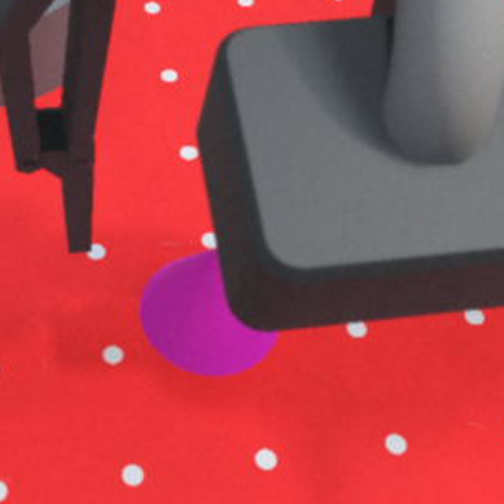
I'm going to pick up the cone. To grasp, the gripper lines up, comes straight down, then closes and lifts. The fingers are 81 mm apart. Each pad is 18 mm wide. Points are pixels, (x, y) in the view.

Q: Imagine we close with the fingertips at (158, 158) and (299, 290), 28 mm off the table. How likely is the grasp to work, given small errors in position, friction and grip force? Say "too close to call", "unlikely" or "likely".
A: unlikely
